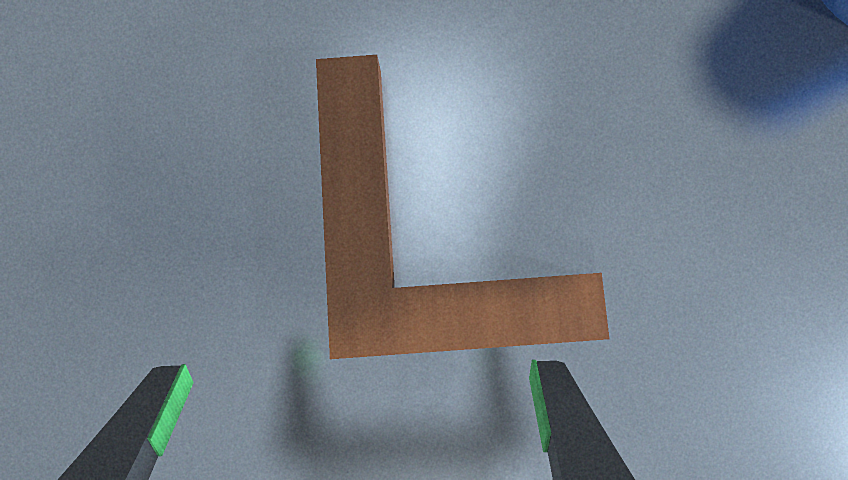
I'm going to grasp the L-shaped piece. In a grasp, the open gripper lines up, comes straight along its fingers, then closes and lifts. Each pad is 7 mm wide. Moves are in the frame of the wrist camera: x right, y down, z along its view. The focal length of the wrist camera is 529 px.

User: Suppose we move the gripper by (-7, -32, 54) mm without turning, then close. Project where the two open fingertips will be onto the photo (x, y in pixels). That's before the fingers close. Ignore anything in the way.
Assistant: (236, 247) and (480, 243)

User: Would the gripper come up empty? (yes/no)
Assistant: no
